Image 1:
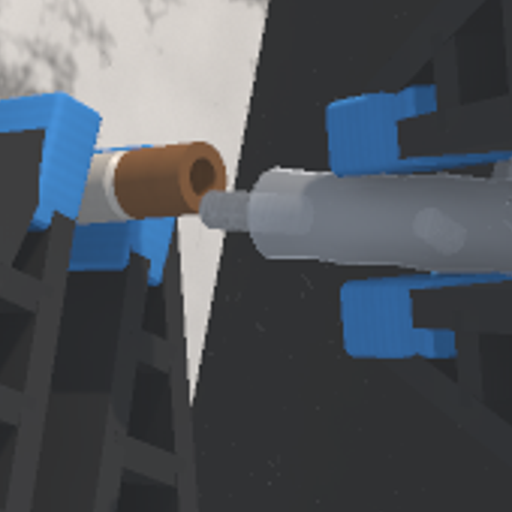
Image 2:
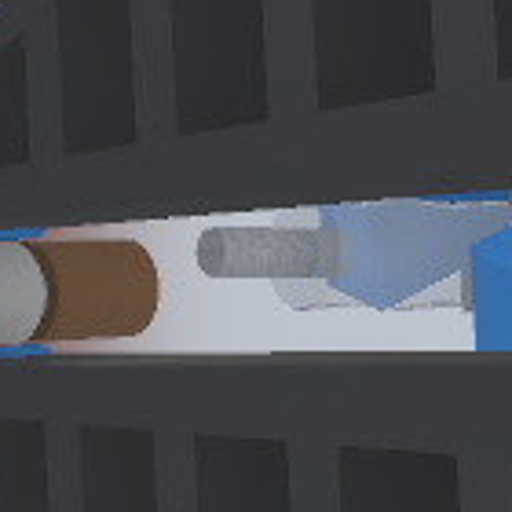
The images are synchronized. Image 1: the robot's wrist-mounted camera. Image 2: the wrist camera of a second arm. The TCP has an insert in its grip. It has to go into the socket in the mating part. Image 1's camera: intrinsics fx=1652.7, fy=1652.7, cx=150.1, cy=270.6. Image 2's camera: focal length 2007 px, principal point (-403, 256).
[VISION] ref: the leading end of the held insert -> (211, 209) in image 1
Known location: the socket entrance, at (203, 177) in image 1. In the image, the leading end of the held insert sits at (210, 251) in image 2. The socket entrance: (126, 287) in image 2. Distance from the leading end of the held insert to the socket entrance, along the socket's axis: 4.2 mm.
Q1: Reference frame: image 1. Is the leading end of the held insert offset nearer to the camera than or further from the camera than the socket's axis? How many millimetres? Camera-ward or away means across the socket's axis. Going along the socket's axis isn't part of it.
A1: 4 mm nearer
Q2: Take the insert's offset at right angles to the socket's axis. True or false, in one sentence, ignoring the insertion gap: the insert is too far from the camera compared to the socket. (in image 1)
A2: False, it is not too far from the camera.
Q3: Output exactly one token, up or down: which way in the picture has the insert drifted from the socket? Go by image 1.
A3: down
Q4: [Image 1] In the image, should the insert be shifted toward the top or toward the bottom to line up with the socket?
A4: Toward the top
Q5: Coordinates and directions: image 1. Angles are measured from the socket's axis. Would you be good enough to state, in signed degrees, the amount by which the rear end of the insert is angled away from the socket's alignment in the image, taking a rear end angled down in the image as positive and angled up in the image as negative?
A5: +6°
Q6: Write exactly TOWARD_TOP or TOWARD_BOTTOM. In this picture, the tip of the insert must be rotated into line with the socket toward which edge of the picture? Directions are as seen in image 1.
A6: TOWARD_BOTTOM
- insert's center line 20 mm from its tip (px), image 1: (379, 219)
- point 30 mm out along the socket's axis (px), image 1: (455, 152)
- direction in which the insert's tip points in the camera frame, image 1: [-0.74, -0.07, 0.67]
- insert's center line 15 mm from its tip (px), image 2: (375, 254)
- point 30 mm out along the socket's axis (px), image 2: (419, 274)
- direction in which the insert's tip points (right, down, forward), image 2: [-0.95, -0.01, -0.32]
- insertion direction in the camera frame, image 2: [-0.91, 0.03, -0.41]
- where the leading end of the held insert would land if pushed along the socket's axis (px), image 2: (166, 253)
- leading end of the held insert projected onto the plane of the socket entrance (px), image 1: (179, 212)
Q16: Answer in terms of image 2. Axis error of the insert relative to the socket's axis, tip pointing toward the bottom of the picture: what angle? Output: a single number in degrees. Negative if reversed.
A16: -3
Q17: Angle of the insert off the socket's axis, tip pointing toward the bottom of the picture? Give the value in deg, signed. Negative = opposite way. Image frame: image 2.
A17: -3
